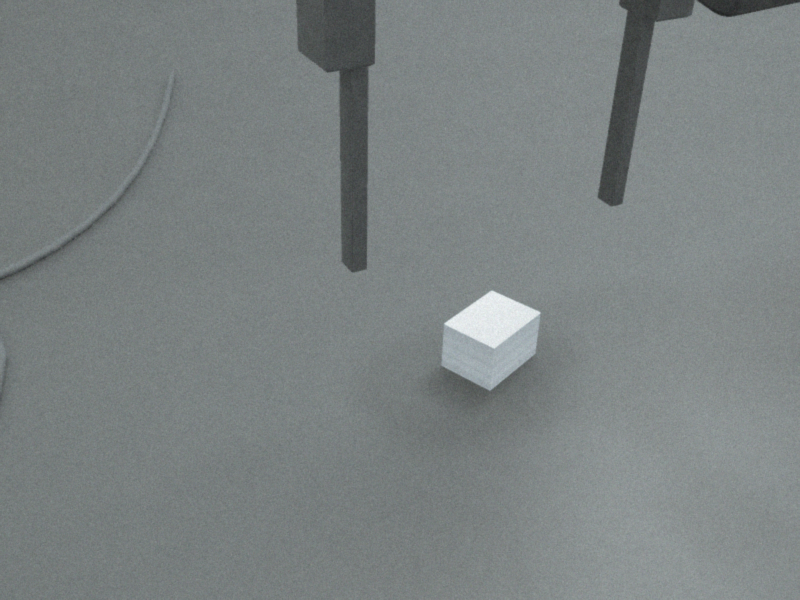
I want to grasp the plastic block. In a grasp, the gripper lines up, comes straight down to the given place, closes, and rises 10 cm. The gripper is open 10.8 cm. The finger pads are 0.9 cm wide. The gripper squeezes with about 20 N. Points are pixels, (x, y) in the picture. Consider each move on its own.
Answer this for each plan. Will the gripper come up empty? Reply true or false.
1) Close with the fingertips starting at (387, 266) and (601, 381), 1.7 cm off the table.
false
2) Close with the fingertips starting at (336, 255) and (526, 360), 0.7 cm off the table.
false
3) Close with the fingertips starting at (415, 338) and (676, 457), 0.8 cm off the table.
true
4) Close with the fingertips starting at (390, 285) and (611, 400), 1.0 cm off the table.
false
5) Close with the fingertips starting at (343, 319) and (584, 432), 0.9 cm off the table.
true
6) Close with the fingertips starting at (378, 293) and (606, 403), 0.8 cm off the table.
false
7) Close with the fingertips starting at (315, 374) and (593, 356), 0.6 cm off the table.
true
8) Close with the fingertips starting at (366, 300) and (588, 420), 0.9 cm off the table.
false
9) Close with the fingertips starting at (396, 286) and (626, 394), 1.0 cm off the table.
false
